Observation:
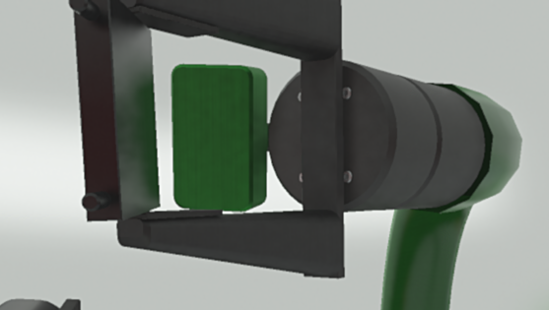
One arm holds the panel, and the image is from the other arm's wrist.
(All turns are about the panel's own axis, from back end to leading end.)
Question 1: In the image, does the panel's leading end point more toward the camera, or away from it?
Toward
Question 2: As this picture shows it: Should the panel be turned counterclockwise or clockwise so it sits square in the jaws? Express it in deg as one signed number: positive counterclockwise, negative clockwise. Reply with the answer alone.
-1
